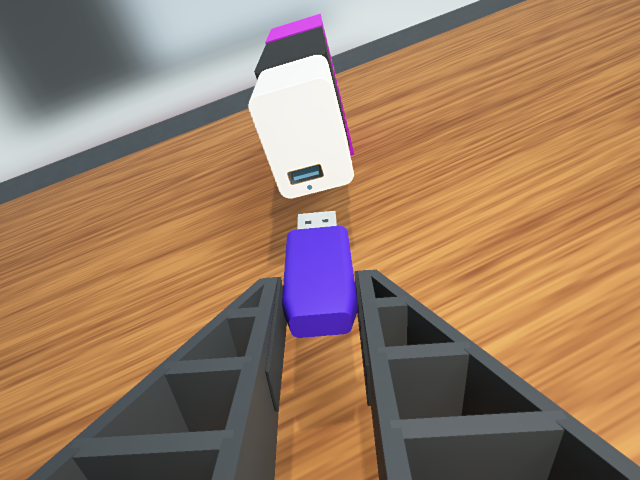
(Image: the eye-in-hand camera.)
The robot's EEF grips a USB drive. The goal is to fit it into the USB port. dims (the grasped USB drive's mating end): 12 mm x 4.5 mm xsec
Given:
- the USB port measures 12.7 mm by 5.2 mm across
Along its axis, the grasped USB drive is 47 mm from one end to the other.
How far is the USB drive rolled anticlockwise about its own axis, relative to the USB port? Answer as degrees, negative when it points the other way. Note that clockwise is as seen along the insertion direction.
-10
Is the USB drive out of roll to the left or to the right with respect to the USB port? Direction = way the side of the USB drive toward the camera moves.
right
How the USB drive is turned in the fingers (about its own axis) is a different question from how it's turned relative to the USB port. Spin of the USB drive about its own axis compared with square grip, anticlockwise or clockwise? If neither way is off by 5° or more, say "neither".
neither
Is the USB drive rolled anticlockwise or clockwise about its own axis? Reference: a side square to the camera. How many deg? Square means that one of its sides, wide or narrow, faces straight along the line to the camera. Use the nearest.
4° anticlockwise
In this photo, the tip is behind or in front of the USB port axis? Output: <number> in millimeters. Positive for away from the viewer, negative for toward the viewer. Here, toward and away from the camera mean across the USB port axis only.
2
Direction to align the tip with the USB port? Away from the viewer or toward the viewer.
toward
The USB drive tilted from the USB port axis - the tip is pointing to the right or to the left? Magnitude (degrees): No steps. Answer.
0°
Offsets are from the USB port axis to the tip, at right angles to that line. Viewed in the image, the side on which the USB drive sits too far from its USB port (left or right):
Right
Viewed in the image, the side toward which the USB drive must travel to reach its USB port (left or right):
Left
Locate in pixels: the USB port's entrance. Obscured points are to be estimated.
(305, 174)
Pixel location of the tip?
(317, 218)
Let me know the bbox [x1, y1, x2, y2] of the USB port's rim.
[287, 164, 323, 184]
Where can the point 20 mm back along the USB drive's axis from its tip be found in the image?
(318, 255)
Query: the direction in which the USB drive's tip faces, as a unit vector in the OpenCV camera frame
[-0.02, -0.57, 0.82]
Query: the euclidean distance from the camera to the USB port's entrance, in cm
15.9 cm
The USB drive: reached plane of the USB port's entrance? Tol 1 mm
no
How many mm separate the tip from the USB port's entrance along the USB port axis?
28 mm
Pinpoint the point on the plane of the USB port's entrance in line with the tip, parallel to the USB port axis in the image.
(315, 179)
